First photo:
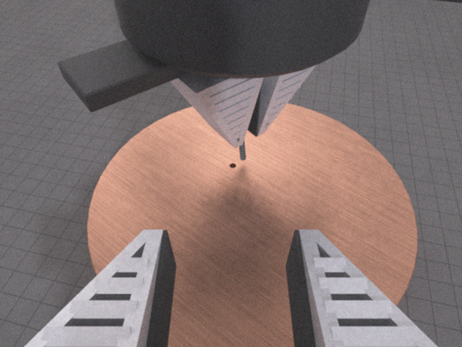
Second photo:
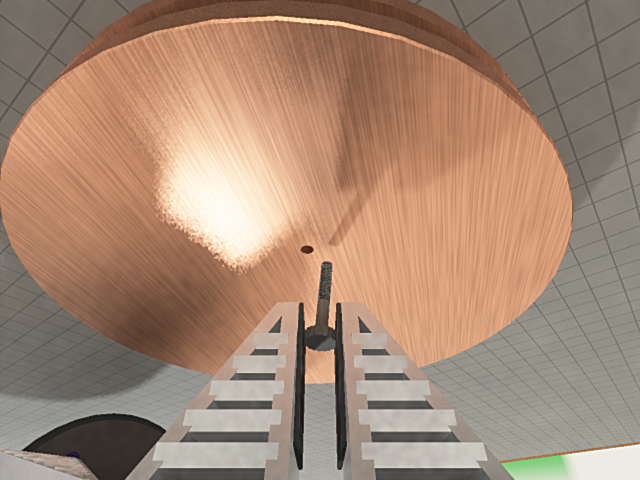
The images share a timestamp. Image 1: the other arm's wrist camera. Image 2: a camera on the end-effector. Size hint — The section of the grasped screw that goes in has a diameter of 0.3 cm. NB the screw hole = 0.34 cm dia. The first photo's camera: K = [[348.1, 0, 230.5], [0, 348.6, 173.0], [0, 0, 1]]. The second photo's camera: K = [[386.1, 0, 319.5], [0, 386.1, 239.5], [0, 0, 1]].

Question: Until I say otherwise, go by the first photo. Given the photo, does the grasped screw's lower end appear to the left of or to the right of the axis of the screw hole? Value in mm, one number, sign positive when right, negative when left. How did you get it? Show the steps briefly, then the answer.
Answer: Tip at (243, 158), screw hole at (232, 165)
Gap along the axis ≈ 3.3 mm
Pushed straight in, it lands at (243, 163)
Its miss has a component of 10.1 px right
Scale that way ≈ 2.0 px/mm
Offset = 10.1 / 2.0 = 5.0 mm
Answer: 5.0
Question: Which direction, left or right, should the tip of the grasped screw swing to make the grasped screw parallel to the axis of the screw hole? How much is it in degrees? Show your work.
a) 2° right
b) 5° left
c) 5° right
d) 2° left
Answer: Tip at (243, 158)
10 mm back along its center line: (241, 143)
If it were straight, that would be at (243, 143)
The difference has a component of 2.0 px left
At about 2.12 px/mm, that's 2.0 / 2.12 = 0.9 mm
Its back end leans asin(0.9 / 10) = 5° that way, so its tip points right
Answer: b
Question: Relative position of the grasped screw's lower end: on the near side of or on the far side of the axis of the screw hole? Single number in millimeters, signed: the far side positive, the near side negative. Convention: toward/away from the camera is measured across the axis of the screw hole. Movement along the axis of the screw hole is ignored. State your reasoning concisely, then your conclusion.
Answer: The first photo: tip at (243, 158), screw hole at (232, 165)
The second photo: tip at (327, 264), screw hole at (307, 249)
Let g be the gap along the axis, d the offset away from the first photo's camera, and s the offset to the right in the first photo
s ≈ 5.0 mm
In the first photo it looks 3.5 mm out along the axis: 0.69 g + 0.73 d - 0.02 s = 3.5
In the second photo it looks 3.6 mm out along the axis: 0.77 g - 0.51 d + 0.38 s = 3.6
Solving: g = 3.4 mm, d = 1.7 mm
Answer: 1.7
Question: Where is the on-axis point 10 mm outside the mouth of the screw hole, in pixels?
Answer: (232, 151)
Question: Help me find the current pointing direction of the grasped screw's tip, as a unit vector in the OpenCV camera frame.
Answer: [0.10, 0.66, 0.74]
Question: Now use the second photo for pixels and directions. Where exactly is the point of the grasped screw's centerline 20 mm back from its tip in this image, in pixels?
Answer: (320, 334)
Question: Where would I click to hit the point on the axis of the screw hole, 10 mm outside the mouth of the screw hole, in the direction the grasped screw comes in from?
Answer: (306, 282)
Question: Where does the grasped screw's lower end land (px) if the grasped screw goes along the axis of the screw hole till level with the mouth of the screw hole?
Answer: (326, 254)
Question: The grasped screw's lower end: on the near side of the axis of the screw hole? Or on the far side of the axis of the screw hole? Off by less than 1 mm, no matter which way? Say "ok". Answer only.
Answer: Far side
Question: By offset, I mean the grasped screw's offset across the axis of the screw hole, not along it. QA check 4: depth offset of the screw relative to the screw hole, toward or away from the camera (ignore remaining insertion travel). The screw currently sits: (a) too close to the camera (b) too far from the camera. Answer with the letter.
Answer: b
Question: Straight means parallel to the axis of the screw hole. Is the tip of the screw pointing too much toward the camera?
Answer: No
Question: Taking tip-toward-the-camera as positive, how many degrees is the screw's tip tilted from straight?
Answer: -3 degrees
